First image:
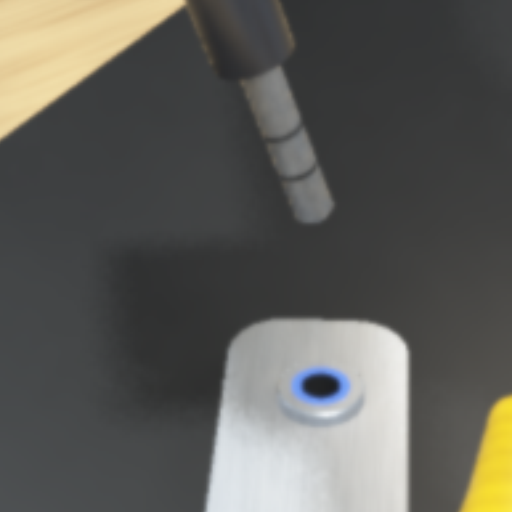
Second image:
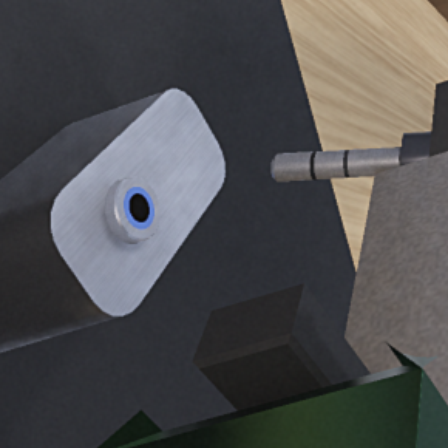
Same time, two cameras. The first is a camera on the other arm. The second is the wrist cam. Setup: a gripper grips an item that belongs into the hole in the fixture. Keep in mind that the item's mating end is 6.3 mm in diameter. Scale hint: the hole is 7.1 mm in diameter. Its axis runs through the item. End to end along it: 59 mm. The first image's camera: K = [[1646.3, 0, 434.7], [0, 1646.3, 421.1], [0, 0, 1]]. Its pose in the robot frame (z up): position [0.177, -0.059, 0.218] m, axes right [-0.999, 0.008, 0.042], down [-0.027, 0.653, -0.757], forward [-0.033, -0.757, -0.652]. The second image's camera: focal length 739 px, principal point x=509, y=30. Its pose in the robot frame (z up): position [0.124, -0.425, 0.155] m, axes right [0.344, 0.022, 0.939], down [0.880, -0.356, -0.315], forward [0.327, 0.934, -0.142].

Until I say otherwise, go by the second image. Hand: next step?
Swing the item's back end 15° toward the top of the picture and 10° nearer to the camera, pivoting on its leading end. Shift the item 1 mm toward the top of the picture. Then slide it straight in.
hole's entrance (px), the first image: x=320, y=385
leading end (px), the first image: x=315, y=214
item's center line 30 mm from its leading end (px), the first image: x=253, y=55
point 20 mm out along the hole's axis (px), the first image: x=320, y=292
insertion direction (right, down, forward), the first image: [-0.04, 0.76, 0.65]
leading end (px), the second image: x=274, y=167
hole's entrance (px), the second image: x=139, y=207
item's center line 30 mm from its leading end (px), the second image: x=405, y=160
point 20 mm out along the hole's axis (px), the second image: x=214, y=183
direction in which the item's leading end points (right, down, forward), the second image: [-1.00, 0.05, -0.01]
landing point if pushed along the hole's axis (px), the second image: x=140, y=211
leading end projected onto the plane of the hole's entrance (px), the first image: x=316, y=384
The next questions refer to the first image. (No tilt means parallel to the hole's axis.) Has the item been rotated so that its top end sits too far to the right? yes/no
no
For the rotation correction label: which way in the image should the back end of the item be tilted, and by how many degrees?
Right, 18°
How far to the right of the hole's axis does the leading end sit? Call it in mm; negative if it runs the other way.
-1
